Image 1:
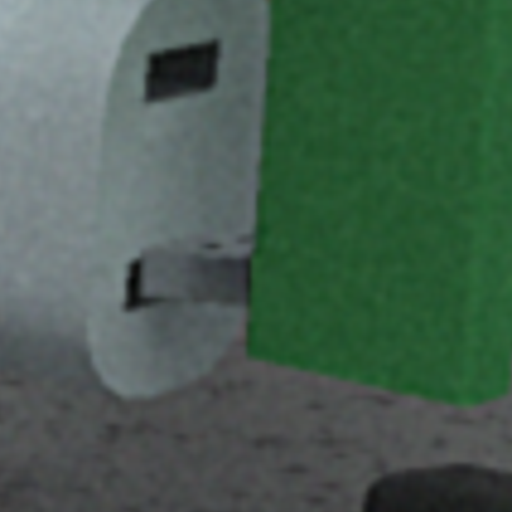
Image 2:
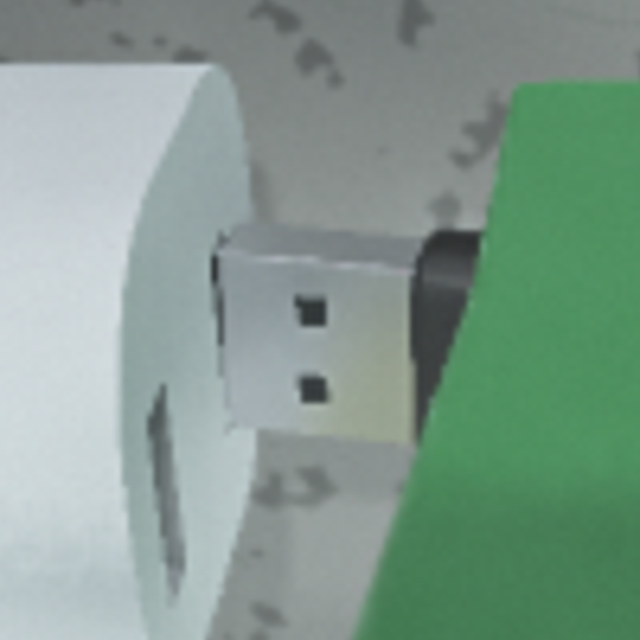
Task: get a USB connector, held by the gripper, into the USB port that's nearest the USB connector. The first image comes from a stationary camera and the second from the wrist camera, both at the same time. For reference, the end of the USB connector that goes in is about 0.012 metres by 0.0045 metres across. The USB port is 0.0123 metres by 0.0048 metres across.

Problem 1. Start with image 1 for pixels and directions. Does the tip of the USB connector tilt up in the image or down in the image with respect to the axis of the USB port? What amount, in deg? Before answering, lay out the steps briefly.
Tip at x=177, y=262
10 mm back along its center line: x=268, y=271
If it were straight, that would be at x=270, y=282
The difference has a component of 10.8 px up in the image
At about 11.18 px/mm, that's 10.8 / 11.18 = 1.0 mm
Its back end leans asin(1.0 / 10) = 6° that way, so its tip points down in the image
Final answer: 6° down

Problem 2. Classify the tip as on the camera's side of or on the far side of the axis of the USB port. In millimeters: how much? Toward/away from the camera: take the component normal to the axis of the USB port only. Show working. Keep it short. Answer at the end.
Image 1: tip at x=177, y=262, USB port at x=162, y=277
Image 2: tip at x=231, y=323, USB port at x=226, y=332
Let g be the gap along the axis, d the offset away from image 1's camera, and s the offset downward in image 1
s ≈ -1.6 mm
In image 1 it looks 1.0 mm out along the axis: 0.86 g + 0.51 d = 1.0
In image 2 it looks -0.6 mm across the axis (down is positive): -0.97 d - 0.24 s = -0.6
Solving: g = 0.6 mm, d = 1.0 mm
Final answer: 1.0 mm to the far side

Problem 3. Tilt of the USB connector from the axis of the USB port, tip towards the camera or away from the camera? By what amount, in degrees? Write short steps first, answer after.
If it were straight, the USB connector would be seen about 59° from end-on
It's seen about 55° from end-on
Its back end leans 59 - 55 = 4° towards the camera, so its tip points away from the camera
Final answer: 4° away
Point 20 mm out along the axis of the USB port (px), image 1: x=350, y=317
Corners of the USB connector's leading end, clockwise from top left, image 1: x=139, y=246, x=215, y=229, x=215, y=278, x=139, y=296
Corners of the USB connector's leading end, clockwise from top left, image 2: x=237, y=218, x=245, y=391, x=225, y=427, x=216, y=251
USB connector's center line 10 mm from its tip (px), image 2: x=391, y=340
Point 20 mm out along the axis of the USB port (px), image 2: x=550, y=334
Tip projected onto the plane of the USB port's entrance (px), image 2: x=220, y=323
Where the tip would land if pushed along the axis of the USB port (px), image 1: x=171, y=261
